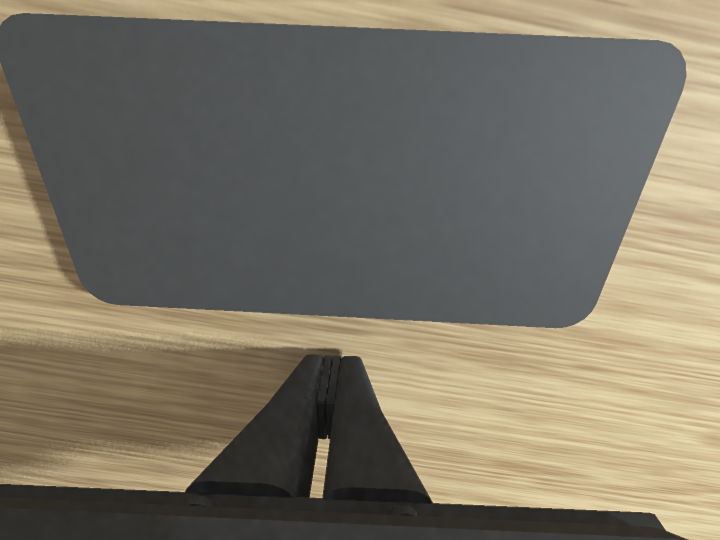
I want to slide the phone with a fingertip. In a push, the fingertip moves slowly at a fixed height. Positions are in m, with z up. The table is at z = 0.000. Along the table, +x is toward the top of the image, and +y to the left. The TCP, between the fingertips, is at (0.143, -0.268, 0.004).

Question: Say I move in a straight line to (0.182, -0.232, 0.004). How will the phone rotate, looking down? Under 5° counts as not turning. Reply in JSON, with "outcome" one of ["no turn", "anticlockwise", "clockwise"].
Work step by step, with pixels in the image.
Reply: The push goes from (333, 372) to (195, 258).
In the image, it goes mostly left.
The center of mass is at (337, 193).
The push's line passes below the center of mass.
Pushing left, below the center of mass, turns it clockwise.
Answer: {"outcome": "clockwise"}

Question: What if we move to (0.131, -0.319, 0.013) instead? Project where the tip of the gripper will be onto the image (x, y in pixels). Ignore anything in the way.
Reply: (498, 426)
